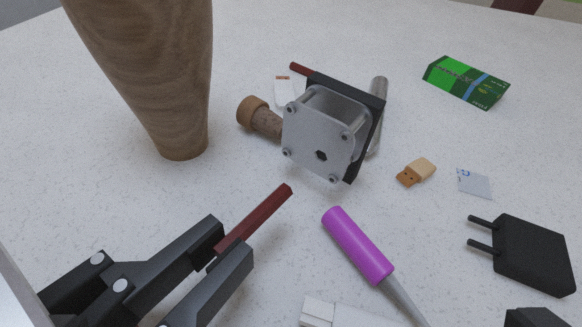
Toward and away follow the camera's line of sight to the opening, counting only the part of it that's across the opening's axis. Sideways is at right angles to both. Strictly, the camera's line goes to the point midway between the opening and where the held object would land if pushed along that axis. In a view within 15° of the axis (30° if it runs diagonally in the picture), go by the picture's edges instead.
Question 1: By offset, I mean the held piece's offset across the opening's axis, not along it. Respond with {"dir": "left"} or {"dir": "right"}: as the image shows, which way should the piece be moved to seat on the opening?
{"dir": "right"}
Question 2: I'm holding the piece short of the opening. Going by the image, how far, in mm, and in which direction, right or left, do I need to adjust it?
1 mm, right
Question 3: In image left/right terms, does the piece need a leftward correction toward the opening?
No
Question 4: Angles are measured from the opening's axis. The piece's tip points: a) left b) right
b
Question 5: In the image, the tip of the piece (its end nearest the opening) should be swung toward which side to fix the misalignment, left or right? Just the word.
left
